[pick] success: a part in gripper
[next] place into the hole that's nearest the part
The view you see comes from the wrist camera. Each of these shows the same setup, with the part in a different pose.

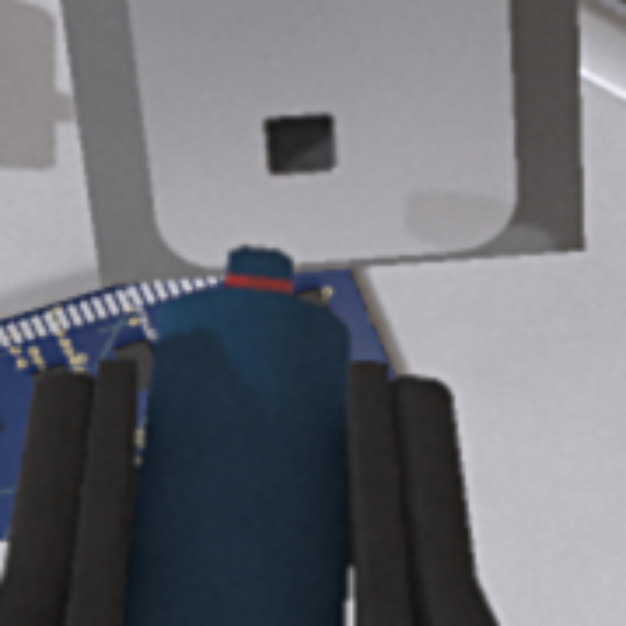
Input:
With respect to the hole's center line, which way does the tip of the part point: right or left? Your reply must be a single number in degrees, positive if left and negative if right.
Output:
-3
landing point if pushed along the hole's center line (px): x=258, y=166
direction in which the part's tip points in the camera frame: [0.04, -0.46, 0.89]
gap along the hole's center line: 11.4 mm

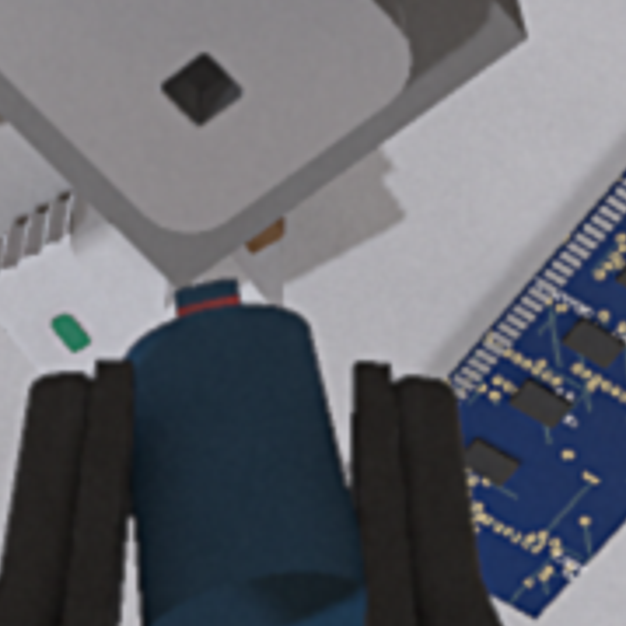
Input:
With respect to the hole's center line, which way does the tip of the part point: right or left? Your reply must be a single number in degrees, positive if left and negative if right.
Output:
6
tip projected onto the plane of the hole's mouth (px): x=217, y=110
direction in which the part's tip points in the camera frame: [-0.10, -0.28, 0.96]
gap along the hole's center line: 26.3 mm

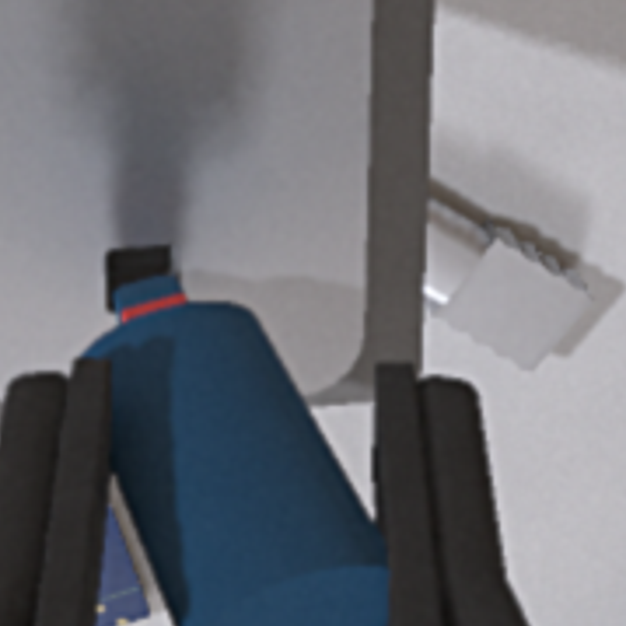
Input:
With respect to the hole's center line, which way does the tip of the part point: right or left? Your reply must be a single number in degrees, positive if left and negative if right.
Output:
10
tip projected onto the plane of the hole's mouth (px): x=142, y=294
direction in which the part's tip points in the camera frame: [-0.30, -0.29, 0.91]
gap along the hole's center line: 0.4 mm

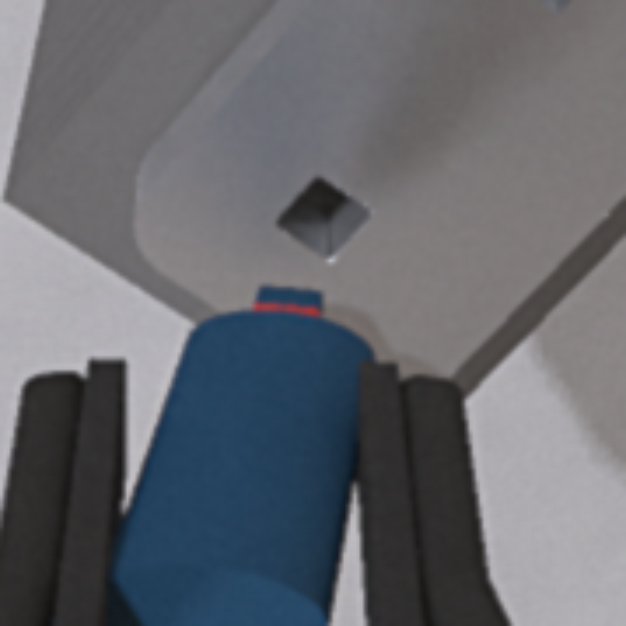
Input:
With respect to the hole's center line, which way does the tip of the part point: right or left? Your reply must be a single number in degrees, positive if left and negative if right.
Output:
-8
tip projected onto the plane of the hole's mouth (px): x=292, y=267
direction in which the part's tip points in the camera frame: [0.14, -0.25, 0.96]
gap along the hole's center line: 4.6 mm
